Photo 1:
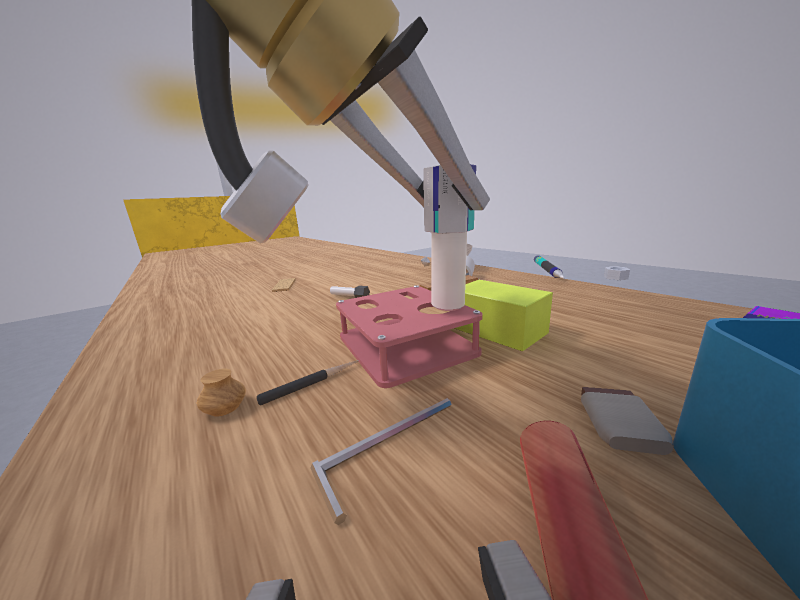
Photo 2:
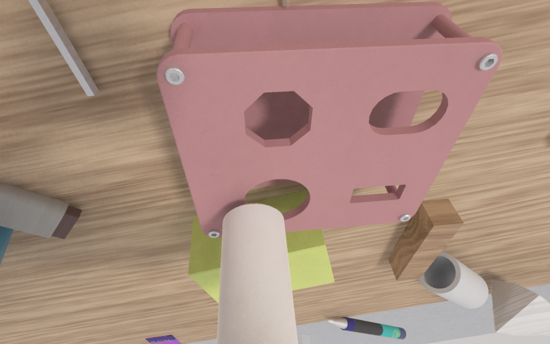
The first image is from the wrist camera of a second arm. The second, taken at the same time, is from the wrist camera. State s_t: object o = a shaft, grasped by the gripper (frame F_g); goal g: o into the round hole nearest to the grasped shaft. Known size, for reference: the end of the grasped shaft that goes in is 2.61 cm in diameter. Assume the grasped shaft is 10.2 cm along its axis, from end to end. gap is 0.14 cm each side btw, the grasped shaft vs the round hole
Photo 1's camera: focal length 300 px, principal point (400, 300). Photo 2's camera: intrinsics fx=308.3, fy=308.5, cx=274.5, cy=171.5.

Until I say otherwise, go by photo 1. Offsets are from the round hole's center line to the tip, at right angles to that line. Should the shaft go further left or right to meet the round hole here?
left
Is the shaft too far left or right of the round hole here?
right
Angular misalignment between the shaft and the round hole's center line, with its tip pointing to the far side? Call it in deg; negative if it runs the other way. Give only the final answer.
1
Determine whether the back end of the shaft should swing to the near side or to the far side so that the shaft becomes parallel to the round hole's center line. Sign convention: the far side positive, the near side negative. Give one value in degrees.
1
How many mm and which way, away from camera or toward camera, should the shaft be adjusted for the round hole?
5.3 mm away from the camera.
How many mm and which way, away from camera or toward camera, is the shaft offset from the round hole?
5.3 mm toward the camera.
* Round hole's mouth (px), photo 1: (434, 307)
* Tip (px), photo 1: (448, 305)
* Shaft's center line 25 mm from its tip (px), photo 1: (448, 275)
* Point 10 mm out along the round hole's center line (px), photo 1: (434, 296)
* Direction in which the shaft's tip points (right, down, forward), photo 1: [0.04, 0.94, 0.33]
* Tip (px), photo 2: (253, 218)
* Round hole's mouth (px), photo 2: (277, 201)
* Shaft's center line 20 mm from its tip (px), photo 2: (254, 261)
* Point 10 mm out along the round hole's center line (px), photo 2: (279, 221)
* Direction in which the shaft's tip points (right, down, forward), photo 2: [-0.07, -0.72, 0.69]
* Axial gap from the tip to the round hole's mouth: 3.6 mm
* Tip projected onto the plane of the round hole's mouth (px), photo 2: (253, 212)
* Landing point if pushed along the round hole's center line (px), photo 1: (448, 309)
